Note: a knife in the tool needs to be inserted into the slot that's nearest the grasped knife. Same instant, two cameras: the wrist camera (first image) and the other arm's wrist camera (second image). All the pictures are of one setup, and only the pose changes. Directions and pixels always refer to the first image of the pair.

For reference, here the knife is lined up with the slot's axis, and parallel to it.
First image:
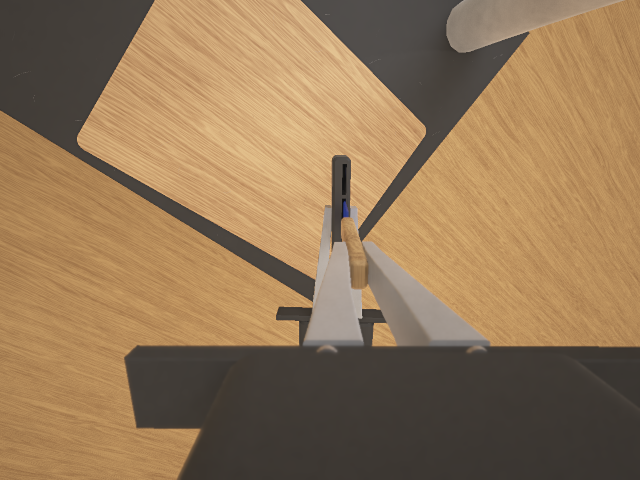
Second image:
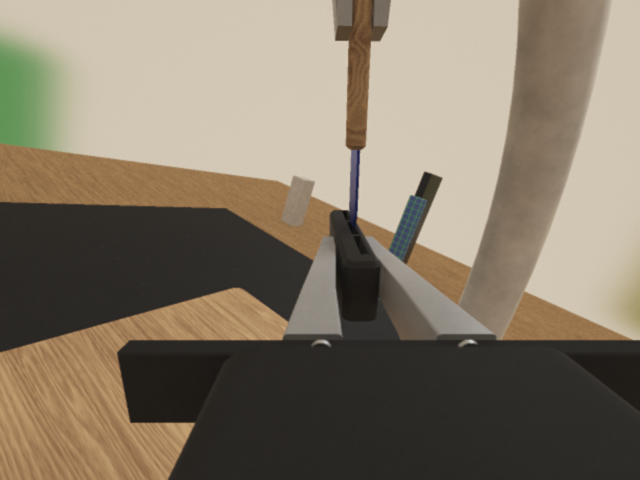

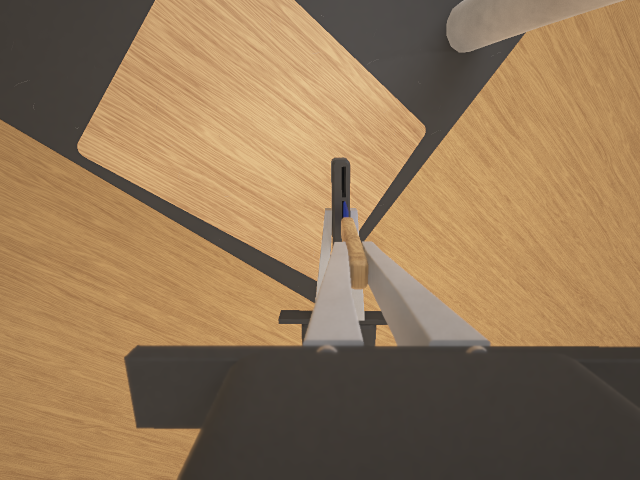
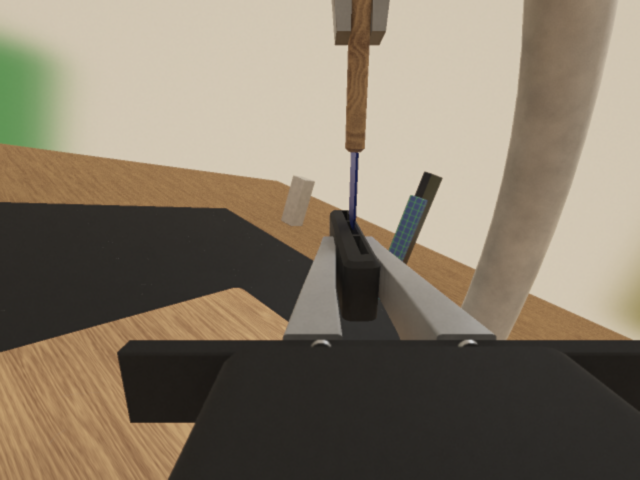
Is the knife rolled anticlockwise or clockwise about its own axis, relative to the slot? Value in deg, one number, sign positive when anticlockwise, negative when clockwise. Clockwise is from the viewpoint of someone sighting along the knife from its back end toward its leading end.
-1
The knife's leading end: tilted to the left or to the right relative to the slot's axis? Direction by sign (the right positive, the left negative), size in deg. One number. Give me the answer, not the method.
0
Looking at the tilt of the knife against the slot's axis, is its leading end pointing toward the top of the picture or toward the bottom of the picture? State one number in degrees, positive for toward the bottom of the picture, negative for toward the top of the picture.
0
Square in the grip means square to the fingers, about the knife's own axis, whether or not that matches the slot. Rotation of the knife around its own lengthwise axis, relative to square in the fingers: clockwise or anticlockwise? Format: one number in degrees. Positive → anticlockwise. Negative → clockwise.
0
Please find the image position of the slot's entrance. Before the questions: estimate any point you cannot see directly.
[343, 215]
